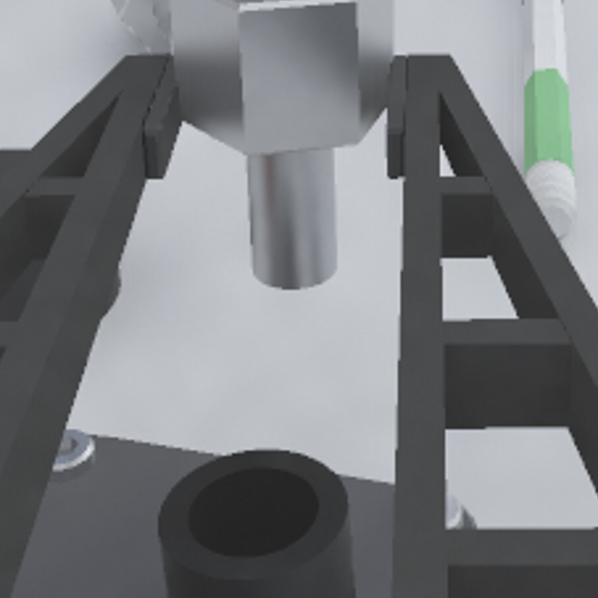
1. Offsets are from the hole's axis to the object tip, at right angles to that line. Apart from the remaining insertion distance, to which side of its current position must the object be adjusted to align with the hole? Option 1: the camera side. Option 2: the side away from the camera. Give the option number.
1
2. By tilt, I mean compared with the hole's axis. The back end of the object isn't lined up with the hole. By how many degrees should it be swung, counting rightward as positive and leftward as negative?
-2°
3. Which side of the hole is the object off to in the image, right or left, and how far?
Right, 6.0 mm
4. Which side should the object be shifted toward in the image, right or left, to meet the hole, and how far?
Left, 6.0 mm
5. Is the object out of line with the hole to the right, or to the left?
right
